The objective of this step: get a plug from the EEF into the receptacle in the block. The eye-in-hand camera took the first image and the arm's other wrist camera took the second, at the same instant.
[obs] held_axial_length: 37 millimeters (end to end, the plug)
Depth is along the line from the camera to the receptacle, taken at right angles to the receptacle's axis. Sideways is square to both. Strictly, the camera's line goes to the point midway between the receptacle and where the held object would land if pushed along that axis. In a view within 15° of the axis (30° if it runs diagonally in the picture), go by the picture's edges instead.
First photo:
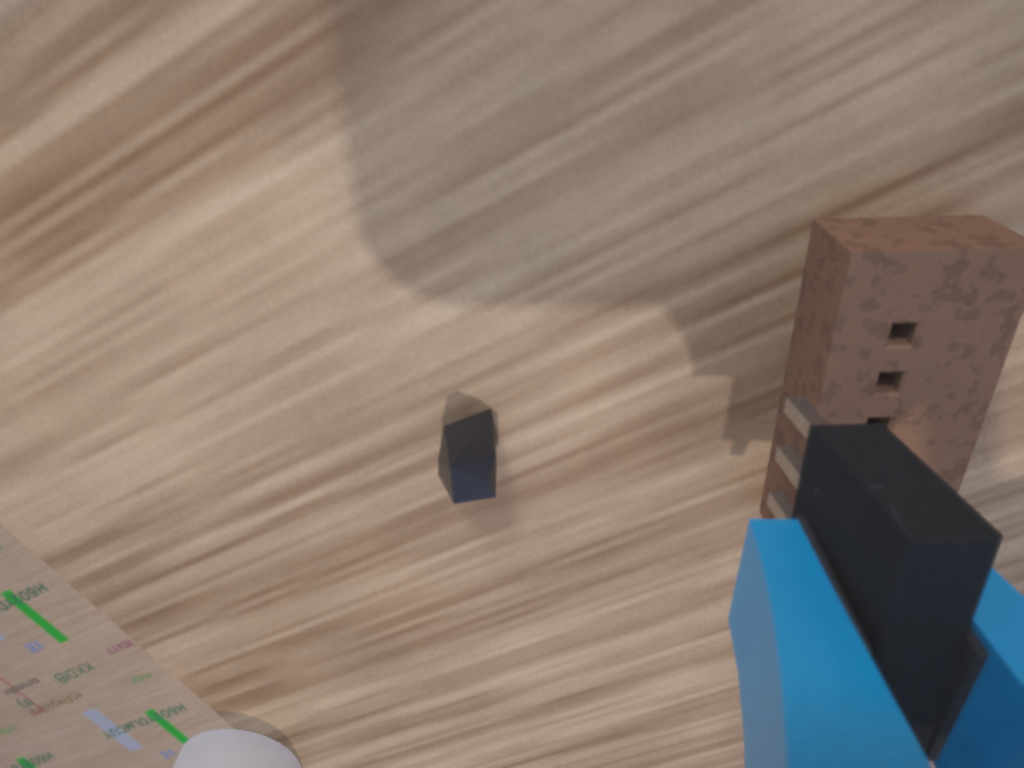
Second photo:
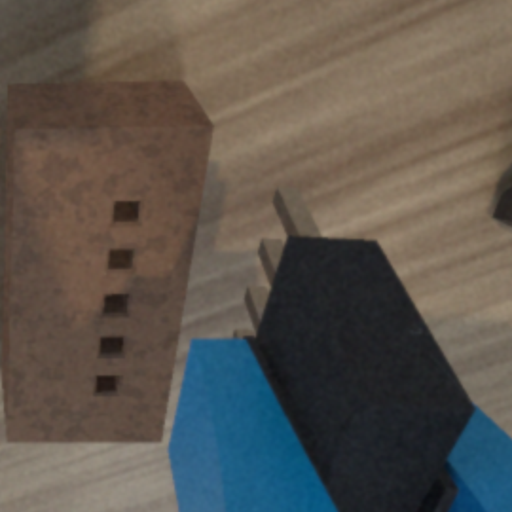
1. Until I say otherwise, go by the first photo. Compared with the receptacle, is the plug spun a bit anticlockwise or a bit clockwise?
clockwise

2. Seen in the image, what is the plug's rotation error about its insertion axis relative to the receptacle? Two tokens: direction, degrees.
clockwise 1.6

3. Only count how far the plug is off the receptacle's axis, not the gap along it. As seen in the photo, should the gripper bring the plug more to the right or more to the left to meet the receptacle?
It should bring it more to the right.

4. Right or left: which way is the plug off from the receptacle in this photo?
It's off to the left.

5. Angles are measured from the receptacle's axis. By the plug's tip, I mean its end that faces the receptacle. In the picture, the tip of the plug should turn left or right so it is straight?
right

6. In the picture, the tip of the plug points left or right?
left

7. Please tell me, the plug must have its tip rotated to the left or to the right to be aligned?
To the right.
